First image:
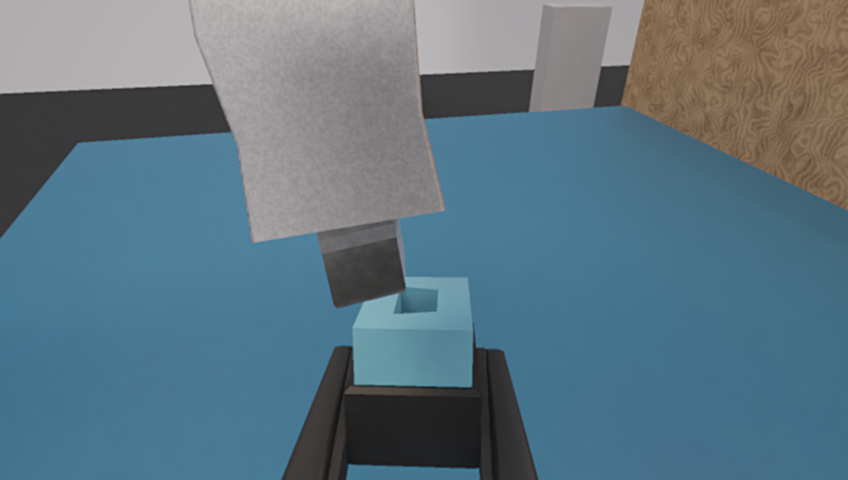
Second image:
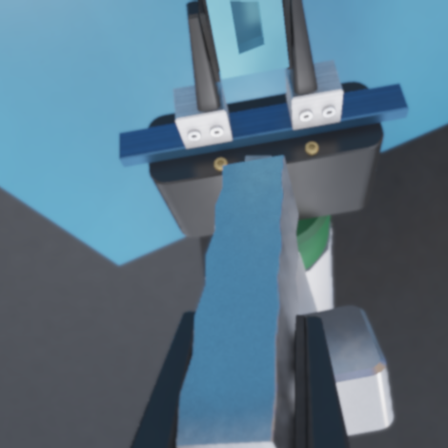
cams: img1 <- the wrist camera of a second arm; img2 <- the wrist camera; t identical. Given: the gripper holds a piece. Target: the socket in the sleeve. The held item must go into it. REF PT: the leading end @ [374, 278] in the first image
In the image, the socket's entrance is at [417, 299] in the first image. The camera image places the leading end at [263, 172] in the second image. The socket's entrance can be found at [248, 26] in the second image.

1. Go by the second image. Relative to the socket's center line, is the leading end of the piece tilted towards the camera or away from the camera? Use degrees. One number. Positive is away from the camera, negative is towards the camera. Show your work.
Leading end at [263, 172]
50 mm back along its center line: [251, 321]
If it were straight, that would be at [287, 305]
The difference has a component of 11.2 px away from the camera
At about 3.5 px/mm, that's 11.2 / 3.5 = 3.2 mm
Its back end leans asin(3.2 / 50) = 4° that way, so its leading end points towards the camera
Answer: -4
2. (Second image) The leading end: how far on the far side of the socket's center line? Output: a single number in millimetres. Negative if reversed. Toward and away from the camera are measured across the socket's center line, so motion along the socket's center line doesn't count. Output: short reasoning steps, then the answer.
The second image: leading end at [263, 172], socket at [248, 26]
The first image: leading end at [374, 278], socket at [417, 299]
Let g be the gap along the axis, d the offset away from the second image's camera, and s the offset to the right in the second image
s ≈ -3.7 mm
In the second image it looks 36.7 mm out along the axis: 0.27 g + 0.96 d + 0.05 s = 36.7
In the first image it looks 2.2 mm out along the axis: 0.93 g - 0.36 d - 0.01 s = 2.2
Solving: g = 15.5 mm, d = 34.1 mm
Answer: 34.1
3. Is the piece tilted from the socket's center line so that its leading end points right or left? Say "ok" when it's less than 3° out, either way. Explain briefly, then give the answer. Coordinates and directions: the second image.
Leading end at [263, 172]
50 mm back along its center line: [251, 321]
If it were straight, that would be at [287, 305]
The difference has a component of 39.4 px left
At about 5.1 px/mm, that's 39.4 / 5.1 = 7.7 mm
Its back end leans asin(7.7 / 50) = 9° that way, so its leading end points right
Answer: right
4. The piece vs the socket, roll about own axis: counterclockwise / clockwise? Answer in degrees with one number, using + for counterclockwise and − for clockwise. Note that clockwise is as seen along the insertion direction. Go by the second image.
5
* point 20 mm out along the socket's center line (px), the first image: [416, 186]
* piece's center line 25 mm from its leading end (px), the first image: [321, 19]
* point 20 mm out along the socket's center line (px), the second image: [254, 50]
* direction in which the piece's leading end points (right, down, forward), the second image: [0.07, -0.68, 0.73]
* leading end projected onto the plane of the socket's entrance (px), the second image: [258, 145]
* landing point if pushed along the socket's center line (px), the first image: [377, 411]
